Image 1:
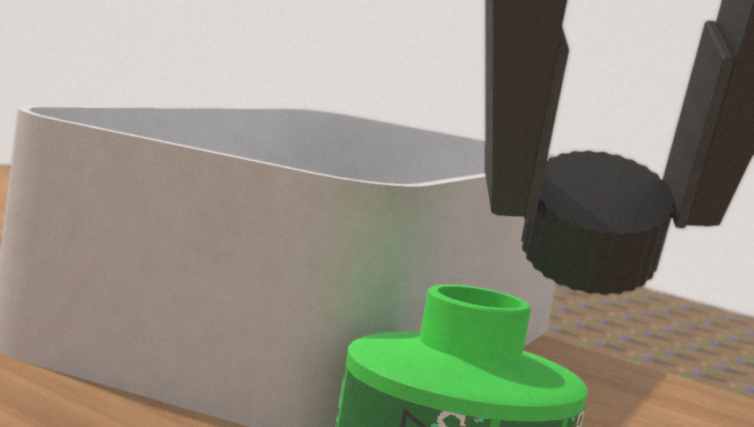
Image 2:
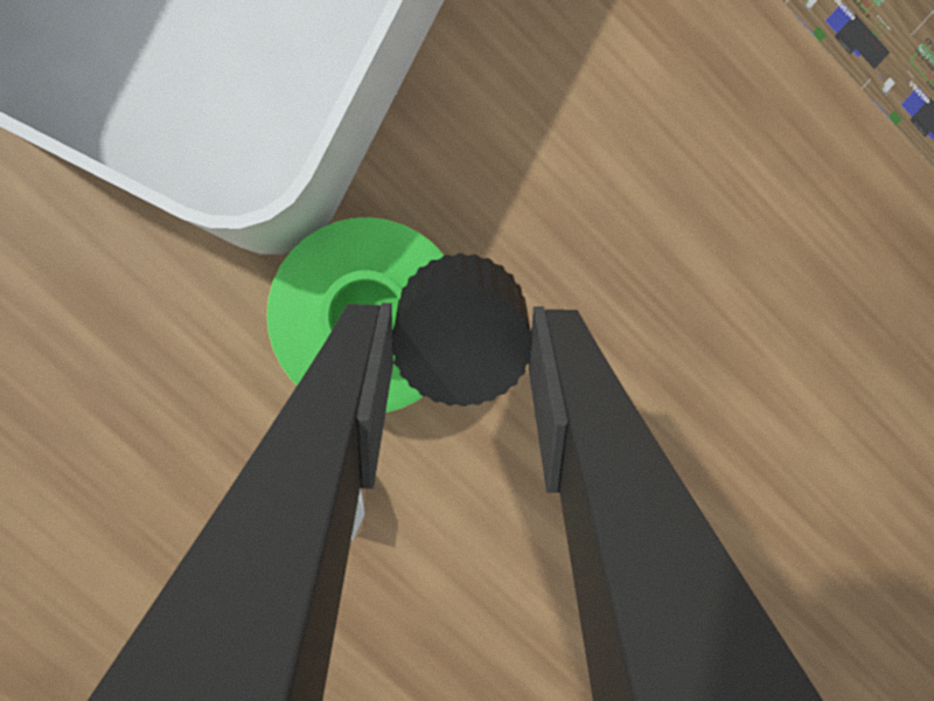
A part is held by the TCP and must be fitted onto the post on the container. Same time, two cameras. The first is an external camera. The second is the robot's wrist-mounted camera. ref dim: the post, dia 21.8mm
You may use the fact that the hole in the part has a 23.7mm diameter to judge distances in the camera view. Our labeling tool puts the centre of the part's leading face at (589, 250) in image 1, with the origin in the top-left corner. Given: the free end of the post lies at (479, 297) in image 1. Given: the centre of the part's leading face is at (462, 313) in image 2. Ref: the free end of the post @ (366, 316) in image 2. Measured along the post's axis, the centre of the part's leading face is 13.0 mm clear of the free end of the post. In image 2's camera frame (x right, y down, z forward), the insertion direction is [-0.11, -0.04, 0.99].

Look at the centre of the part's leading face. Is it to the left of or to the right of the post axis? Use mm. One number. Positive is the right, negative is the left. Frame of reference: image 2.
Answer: 21.5

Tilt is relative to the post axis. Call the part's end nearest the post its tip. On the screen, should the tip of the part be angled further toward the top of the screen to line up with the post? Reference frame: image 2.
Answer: No

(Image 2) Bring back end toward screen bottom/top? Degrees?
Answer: Toward screen top, 28°

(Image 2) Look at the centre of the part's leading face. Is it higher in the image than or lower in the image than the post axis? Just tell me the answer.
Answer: Higher

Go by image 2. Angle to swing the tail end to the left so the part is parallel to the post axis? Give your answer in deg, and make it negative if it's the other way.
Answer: -6

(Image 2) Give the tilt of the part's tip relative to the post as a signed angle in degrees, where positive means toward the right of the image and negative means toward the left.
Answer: +6°
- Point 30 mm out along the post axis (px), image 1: (504, 155)
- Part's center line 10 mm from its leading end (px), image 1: (598, 212)
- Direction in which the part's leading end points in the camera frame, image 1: [-0.09, 0.80, 0.60]
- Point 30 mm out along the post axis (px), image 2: (362, 315)
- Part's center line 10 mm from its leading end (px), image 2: (461, 335)
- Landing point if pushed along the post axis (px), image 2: (456, 313)
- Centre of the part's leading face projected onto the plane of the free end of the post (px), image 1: (578, 310)

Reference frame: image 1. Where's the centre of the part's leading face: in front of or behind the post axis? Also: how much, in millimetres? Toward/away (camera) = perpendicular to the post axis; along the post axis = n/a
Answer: 5.8 mm behind

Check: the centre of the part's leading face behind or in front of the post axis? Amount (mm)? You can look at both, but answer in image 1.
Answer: 5.8 mm behind
